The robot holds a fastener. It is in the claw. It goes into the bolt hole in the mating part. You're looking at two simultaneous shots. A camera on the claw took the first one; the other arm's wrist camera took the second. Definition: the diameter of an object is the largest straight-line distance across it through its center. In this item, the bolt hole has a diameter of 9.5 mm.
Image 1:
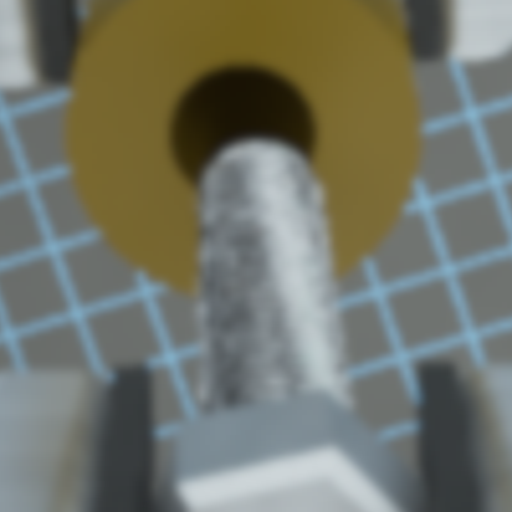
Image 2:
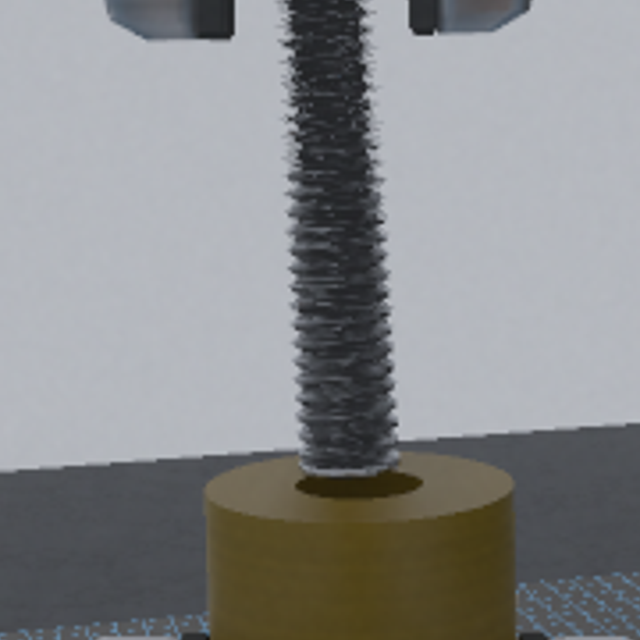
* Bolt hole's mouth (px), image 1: (242,134)
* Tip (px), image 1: (259,199)
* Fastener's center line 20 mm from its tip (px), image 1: (269,329)
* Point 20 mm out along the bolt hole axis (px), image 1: (241,259)
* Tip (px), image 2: (349,468)
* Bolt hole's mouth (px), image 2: (358,484)
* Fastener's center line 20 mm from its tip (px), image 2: (335,206)
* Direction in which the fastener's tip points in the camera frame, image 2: [0.05, 1.00, 0.07]
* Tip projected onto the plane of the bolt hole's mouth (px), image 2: (349,471)
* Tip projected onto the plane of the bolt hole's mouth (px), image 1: (259,198)
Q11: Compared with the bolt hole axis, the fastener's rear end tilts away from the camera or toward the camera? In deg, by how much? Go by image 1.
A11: 0 deg
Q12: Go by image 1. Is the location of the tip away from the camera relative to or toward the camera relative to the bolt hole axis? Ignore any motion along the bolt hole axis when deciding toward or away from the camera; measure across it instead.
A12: Away
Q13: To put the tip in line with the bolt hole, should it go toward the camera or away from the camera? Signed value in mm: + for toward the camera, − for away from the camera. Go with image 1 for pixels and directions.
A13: 4.2
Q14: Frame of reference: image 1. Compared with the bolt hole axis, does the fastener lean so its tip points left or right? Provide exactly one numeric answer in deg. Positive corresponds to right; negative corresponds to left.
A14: -1
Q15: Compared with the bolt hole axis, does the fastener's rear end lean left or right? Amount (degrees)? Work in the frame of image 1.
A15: Right, 1 deg
